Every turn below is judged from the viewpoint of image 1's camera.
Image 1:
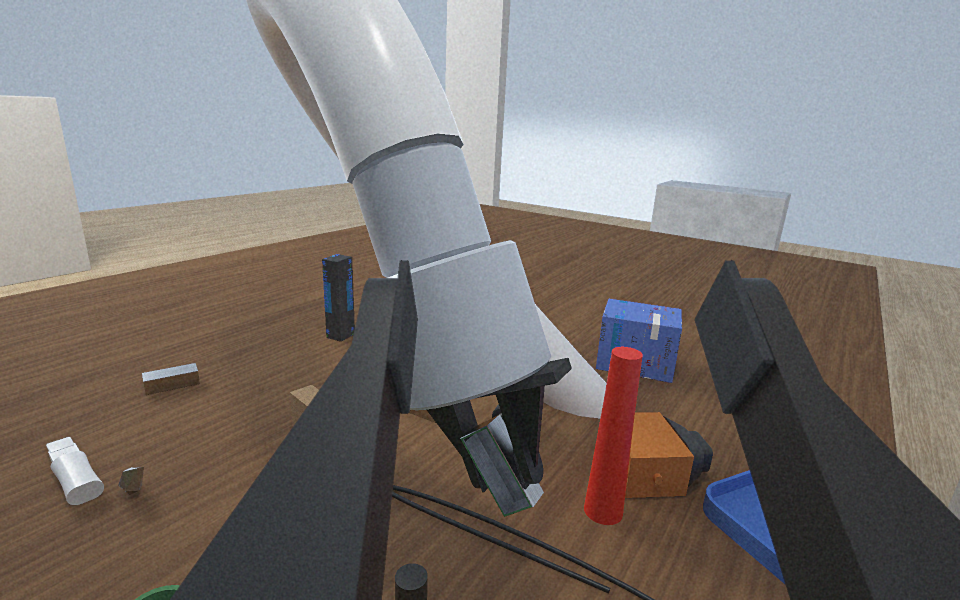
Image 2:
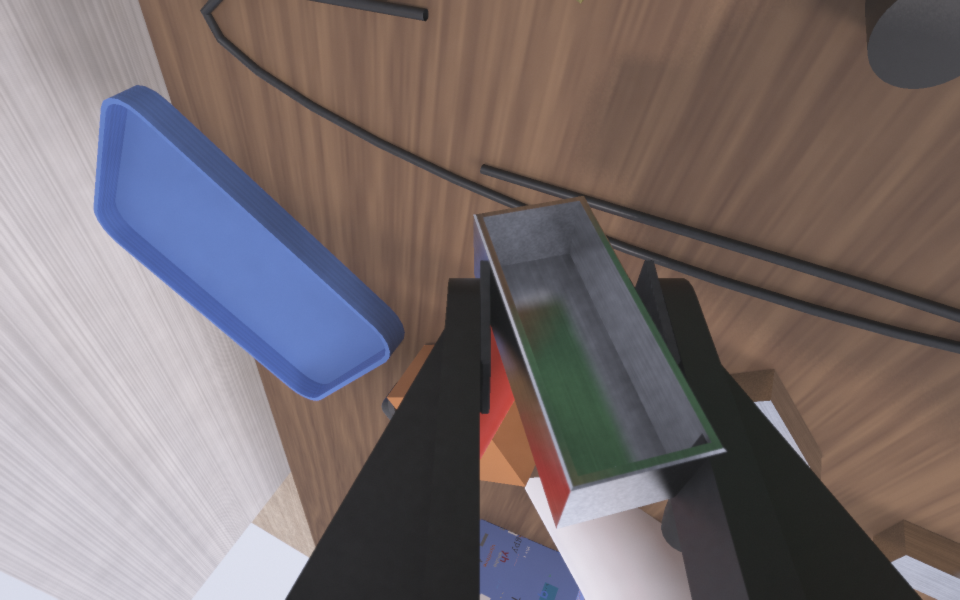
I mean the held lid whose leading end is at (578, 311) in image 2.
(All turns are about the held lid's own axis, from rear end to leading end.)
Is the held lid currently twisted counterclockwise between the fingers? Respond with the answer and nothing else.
Yes

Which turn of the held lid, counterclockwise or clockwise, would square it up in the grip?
Clockwise

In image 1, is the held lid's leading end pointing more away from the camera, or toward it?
Toward
